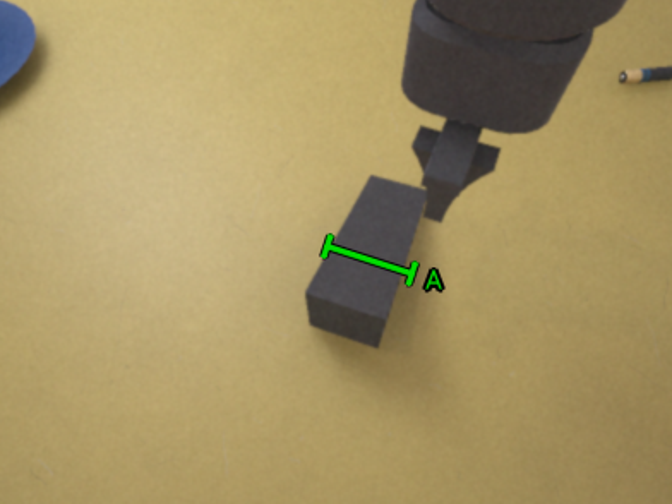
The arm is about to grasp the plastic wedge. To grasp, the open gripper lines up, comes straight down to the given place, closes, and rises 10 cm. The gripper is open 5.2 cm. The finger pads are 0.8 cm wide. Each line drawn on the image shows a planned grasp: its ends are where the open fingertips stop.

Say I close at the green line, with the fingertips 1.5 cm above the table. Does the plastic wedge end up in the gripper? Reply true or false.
true
